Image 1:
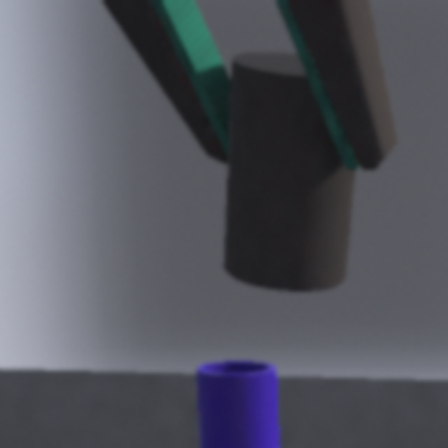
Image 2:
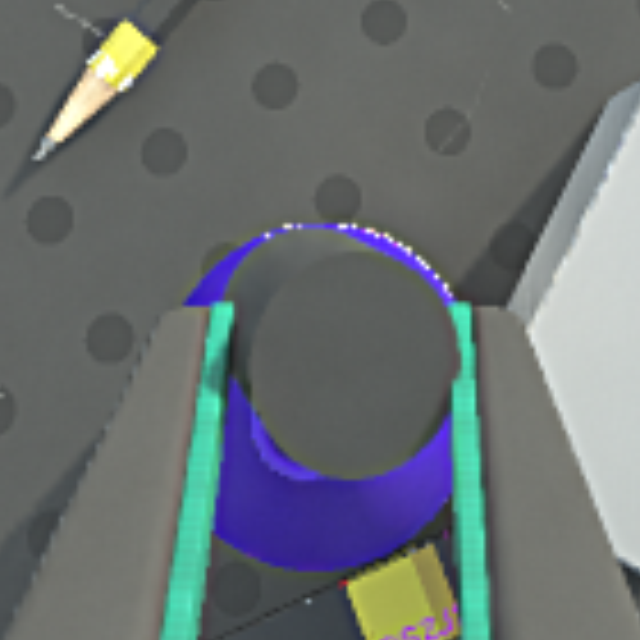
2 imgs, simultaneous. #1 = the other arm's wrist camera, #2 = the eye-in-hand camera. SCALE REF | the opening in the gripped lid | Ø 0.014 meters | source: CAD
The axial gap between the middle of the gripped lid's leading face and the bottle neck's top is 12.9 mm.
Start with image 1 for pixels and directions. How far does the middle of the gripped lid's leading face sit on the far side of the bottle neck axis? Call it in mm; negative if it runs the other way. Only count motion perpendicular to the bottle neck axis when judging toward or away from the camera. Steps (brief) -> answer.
Leading end at (284,273), bottle neck at (236,367)
Gap along the axis ≈ 12.9 mm
Pushed straight on, it lands at (286,357)
Its miss has a component of 9.1 px away from the camera
Scale that way ≈ 1.18 px/mm
Offset = 9.1 / 1.18 = 7.7 mm
Final answer: +7.7

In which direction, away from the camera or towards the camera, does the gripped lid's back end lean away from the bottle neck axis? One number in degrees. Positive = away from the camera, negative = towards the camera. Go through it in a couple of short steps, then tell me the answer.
If it were straight, the gripped lid would be seen about 83° from end-on
It's seen about 73° from end-on
Its back end leans 83 - 73 = 10° towards the camera, so its leading end points away from the camera
Final answer: -10

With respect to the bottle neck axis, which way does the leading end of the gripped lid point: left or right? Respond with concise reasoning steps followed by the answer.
Leading end at (284,273)
30 mm back along its center line: (298,65)
If it were straight, that would be at (280,61)
The difference has a component of 17.3 px right
At about 6.99 px/mm, that's 17.3 / 6.99 = 2.5 mm
Its back end leans asin(2.5 / 30) = 5° that way, so its leading end points left
Final answer: Left
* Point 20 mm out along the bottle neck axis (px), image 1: (231,229)
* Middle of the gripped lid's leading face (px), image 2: (308,320)
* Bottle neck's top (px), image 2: (306,421)
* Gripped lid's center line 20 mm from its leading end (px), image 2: (338,347)
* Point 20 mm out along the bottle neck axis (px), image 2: (298,442)
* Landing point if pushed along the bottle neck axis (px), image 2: (313,315)
